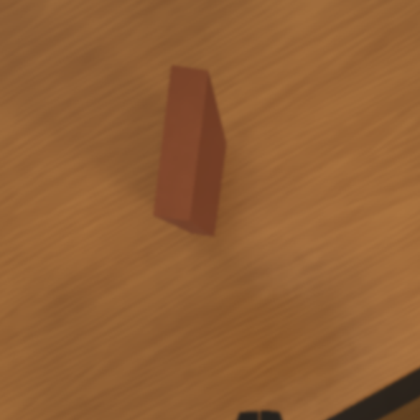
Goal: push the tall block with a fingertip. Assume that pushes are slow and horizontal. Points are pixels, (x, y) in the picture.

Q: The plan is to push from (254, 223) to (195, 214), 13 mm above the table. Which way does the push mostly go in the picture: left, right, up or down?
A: left

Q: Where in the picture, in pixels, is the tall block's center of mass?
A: (198, 171)

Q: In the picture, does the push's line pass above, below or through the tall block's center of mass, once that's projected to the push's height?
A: Below it

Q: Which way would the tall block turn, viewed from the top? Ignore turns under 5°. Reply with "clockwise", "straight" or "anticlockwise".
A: clockwise
